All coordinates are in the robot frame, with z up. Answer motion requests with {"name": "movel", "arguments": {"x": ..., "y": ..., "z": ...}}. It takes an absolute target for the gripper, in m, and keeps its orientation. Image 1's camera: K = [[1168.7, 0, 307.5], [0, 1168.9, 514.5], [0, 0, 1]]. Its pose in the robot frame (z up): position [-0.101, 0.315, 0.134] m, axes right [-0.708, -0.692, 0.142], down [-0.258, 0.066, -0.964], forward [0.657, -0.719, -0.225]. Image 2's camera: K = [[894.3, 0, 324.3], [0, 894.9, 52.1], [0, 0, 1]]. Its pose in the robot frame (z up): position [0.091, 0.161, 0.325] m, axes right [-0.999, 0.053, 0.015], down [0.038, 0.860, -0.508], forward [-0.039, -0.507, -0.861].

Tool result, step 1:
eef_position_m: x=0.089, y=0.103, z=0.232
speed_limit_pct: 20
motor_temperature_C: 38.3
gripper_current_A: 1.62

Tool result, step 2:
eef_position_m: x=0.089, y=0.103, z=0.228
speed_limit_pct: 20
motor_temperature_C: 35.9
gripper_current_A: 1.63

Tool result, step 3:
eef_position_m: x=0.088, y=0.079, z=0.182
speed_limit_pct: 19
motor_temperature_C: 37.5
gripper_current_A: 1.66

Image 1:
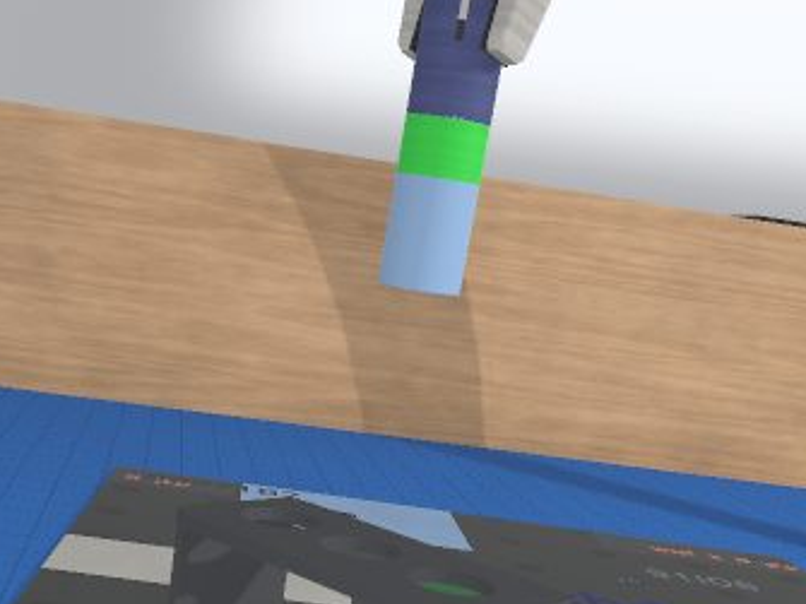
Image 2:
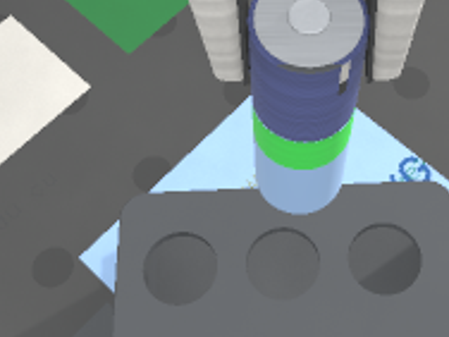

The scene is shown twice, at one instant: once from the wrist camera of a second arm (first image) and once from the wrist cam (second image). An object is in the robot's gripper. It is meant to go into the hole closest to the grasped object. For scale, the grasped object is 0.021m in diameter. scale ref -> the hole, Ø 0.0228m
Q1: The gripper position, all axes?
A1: x=0.088, y=0.079, z=0.182
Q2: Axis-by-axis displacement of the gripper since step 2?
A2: x=-0.001, y=-0.024, z=-0.046
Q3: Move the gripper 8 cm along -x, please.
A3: {"name": "movel", "arguments": {"x": 0.008, "y": 0.079, "z": 0.182}}
